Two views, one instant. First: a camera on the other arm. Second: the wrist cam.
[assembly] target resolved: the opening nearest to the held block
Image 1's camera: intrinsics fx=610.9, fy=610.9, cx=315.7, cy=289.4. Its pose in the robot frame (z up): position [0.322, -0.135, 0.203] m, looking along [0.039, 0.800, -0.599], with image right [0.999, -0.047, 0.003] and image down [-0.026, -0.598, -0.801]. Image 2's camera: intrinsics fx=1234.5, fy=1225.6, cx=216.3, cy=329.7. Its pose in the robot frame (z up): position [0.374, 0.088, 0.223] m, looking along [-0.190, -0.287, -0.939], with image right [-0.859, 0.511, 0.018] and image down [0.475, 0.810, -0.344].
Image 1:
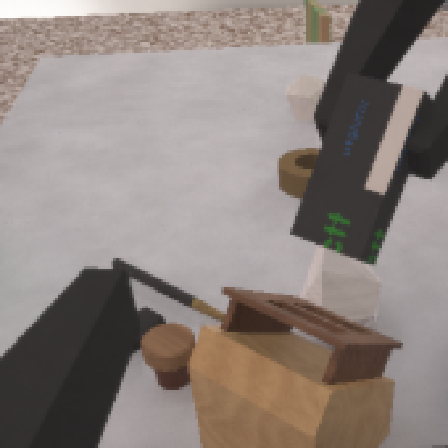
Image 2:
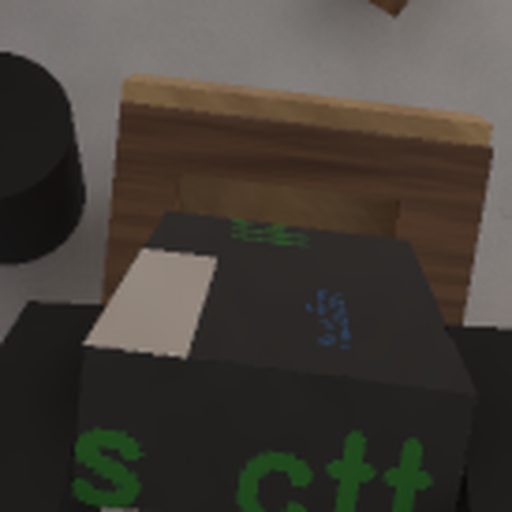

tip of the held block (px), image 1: (331, 249)
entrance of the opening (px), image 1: (307, 316)
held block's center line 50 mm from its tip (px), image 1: (382, 111)
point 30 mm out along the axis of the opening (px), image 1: (336, 236)
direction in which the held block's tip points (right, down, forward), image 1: [-0.34, 0.93, 0.11]
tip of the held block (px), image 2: (280, 277)
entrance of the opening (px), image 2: (282, 237)
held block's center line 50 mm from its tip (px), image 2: (271, 413)
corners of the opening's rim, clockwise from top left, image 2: (179, 172), (399, 200), (384, 300), (168, 273)
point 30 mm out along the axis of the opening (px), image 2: (280, 286)
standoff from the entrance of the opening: 25.2 mm
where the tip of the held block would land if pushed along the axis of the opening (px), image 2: (282, 237)
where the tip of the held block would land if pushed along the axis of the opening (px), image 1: (307, 316)
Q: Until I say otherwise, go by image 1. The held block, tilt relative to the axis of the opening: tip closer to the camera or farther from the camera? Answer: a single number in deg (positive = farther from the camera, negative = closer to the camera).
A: 0
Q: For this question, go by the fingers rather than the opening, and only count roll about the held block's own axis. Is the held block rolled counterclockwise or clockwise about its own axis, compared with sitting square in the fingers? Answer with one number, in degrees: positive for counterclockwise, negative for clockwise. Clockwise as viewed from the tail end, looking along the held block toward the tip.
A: -4
